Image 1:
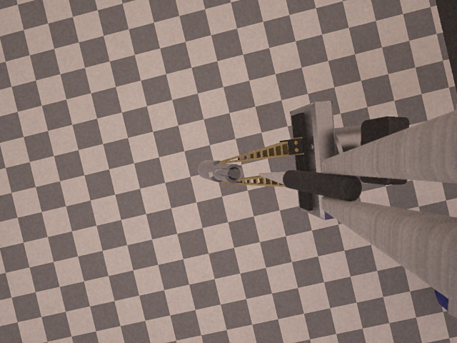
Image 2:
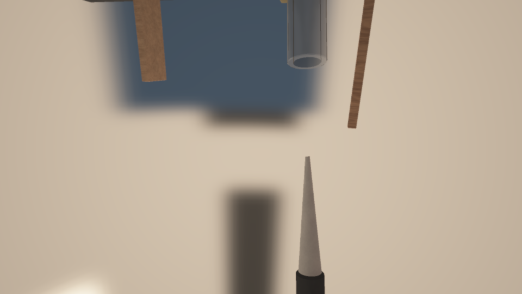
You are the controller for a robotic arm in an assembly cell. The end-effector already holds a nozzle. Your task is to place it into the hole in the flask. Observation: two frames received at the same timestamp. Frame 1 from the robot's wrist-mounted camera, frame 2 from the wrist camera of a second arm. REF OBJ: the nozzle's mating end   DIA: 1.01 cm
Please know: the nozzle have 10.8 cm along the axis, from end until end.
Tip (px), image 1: [259, 174]
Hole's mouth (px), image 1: [234, 173]
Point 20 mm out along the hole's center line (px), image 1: [241, 174]
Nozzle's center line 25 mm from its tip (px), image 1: [273, 176]
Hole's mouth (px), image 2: [307, 62]
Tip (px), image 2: [307, 156]
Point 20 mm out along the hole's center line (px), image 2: [307, 103]
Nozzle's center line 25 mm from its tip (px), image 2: [308, 213]
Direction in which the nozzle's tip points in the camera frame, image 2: [-0.01, -1.00, 0.05]
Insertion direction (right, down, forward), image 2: [0.00, -1.00, 0.05]
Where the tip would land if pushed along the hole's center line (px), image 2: [306, 56]
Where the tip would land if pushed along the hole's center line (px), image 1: [241, 172]

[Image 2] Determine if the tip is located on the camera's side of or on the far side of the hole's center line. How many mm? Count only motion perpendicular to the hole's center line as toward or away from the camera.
7 mm to the camera's side

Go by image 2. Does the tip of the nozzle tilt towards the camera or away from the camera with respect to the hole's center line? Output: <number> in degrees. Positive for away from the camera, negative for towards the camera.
-0.2
